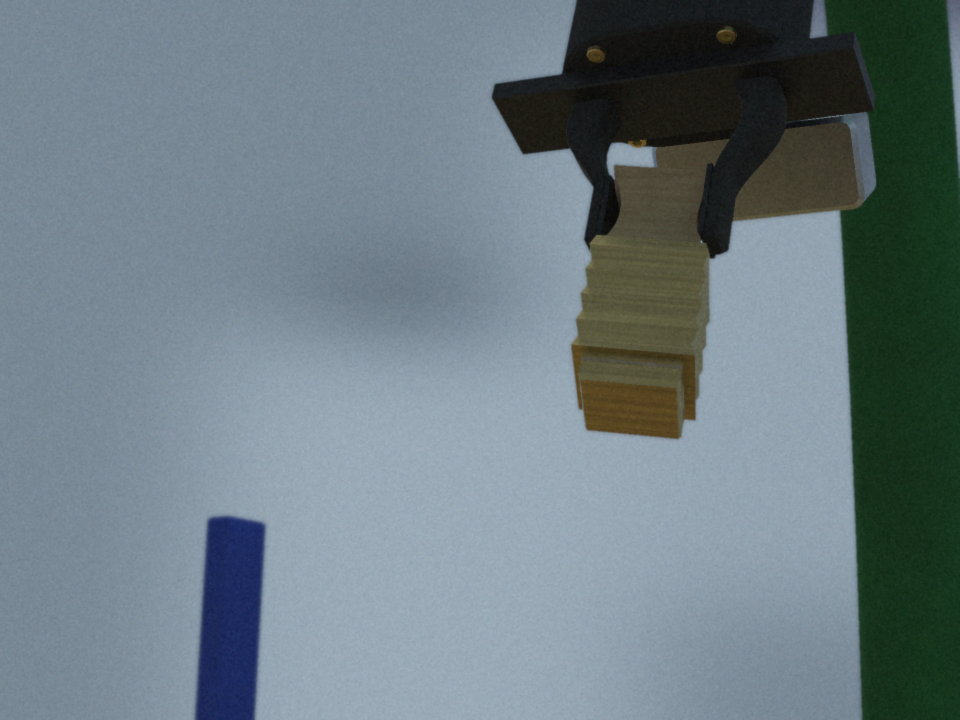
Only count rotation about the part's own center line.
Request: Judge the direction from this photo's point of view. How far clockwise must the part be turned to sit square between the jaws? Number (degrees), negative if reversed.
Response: -15.8
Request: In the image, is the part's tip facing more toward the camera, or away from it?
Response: toward
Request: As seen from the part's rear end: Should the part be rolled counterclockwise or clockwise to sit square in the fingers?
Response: clockwise
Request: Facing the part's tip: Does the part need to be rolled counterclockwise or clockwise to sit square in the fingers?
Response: counterclockwise
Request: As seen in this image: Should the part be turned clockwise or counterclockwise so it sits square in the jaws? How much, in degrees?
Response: counterclockwise, 15.8°
